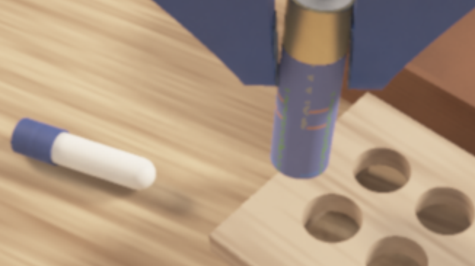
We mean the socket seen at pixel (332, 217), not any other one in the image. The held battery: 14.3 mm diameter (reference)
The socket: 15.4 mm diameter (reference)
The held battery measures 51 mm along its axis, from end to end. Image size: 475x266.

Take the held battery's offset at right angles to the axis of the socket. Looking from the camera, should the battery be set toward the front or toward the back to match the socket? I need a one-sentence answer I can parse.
It should be set toward the front.

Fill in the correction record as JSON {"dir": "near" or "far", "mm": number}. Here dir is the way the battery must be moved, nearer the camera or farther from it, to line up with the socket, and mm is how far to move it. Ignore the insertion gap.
{"dir": "near", "mm": 7.6}

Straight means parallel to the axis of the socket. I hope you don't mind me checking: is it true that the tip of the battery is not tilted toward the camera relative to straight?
No

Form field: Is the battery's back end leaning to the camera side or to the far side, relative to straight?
The back end leans 5° to the far side.

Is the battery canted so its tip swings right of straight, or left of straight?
Left

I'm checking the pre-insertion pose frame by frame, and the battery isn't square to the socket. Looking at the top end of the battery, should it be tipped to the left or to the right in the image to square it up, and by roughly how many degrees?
To the left, about 5°

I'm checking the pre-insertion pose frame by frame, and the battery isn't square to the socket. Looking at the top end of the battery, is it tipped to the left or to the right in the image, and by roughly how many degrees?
To the right, about 5°

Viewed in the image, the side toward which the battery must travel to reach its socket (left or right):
Right

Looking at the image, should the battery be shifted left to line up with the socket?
No

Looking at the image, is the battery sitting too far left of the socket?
Yes
